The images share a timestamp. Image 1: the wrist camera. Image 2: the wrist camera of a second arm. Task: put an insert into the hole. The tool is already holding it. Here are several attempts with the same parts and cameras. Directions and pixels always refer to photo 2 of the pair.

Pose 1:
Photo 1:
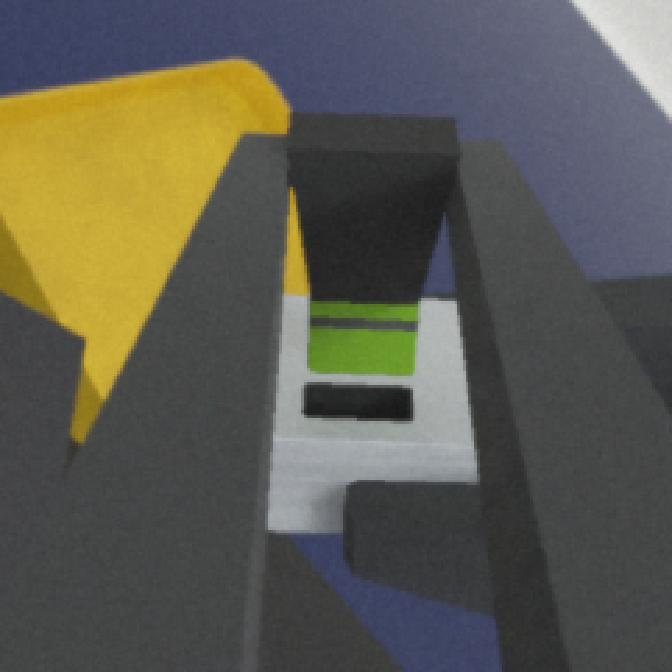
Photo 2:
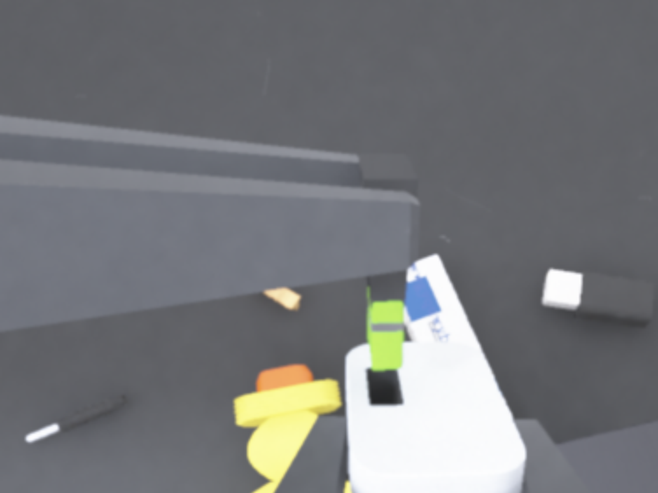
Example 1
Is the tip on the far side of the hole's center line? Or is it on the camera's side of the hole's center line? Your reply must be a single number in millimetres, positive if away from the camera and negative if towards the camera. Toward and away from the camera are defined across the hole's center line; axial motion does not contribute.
0.0

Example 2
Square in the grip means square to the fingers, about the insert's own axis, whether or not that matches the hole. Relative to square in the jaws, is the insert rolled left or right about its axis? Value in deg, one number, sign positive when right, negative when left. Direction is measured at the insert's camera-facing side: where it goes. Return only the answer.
0

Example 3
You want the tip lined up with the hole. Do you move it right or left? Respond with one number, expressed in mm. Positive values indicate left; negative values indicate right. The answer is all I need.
0.0

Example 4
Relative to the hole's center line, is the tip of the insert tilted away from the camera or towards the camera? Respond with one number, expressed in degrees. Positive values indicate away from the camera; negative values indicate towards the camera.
0
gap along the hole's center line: 7.0 mm

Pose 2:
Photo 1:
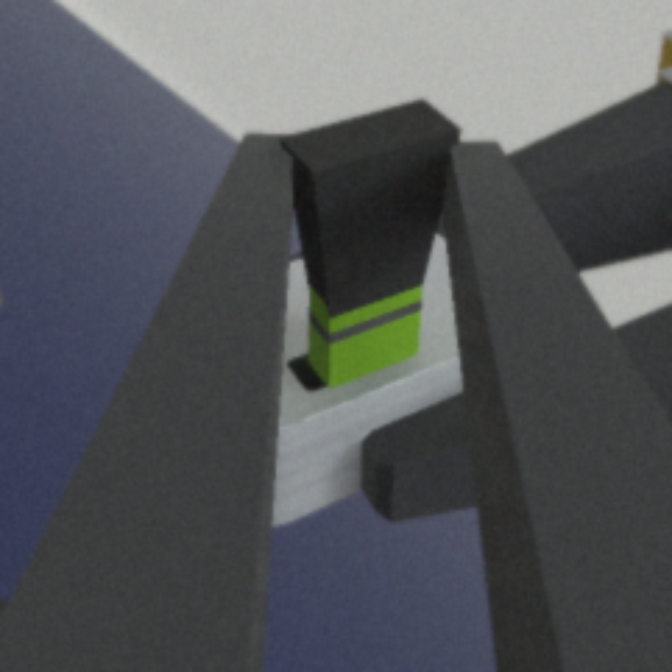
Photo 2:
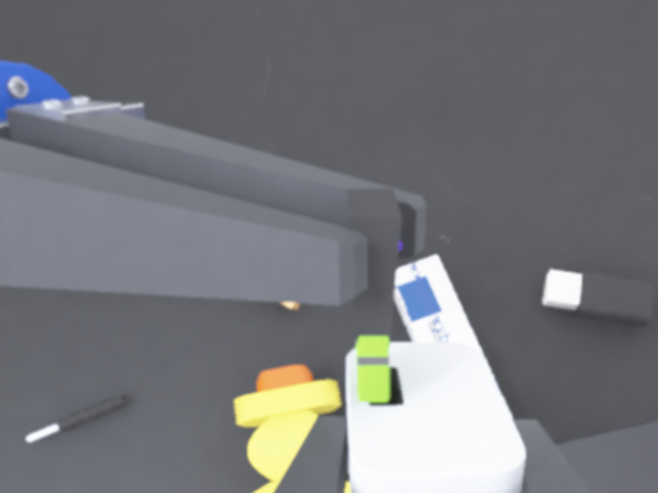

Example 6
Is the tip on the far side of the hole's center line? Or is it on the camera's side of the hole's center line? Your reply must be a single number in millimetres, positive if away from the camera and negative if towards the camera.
-1.6

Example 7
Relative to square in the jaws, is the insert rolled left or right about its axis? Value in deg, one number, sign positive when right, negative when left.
+30

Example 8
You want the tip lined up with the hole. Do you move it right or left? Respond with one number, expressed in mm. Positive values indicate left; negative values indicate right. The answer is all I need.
-2.2

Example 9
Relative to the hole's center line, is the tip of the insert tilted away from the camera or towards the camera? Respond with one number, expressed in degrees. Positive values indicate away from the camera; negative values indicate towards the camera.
-1
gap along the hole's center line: 1.2 mm

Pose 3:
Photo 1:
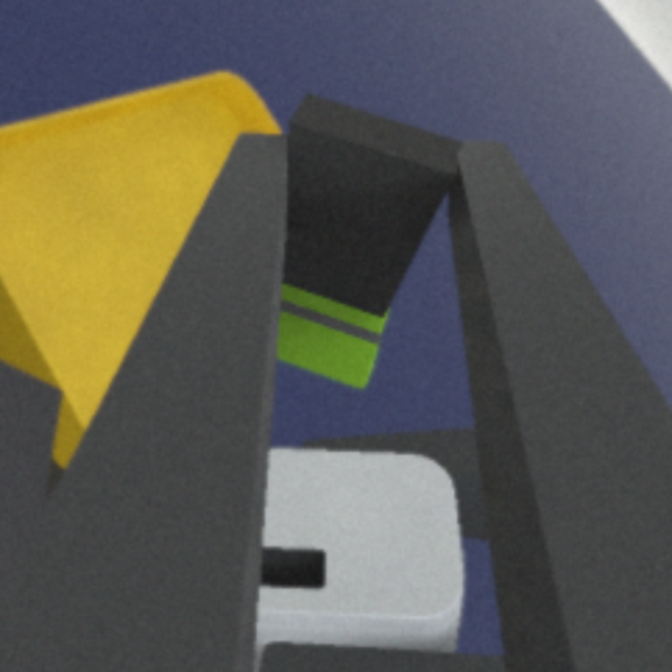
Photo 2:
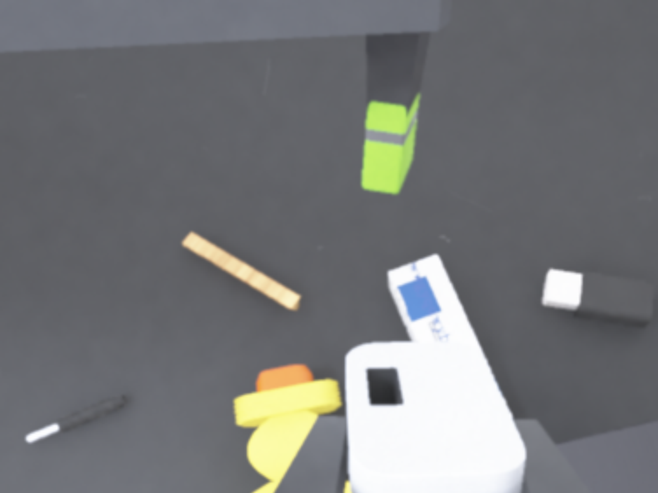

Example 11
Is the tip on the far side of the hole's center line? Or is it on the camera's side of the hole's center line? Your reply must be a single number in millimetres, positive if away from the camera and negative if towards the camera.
-5.0

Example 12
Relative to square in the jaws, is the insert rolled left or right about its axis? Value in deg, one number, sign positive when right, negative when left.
-14

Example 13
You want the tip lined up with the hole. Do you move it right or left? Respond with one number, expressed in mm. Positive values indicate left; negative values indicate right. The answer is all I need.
+0.3

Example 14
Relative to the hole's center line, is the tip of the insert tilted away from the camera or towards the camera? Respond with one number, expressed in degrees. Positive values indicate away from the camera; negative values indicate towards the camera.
+10
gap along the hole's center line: 40.2 mm
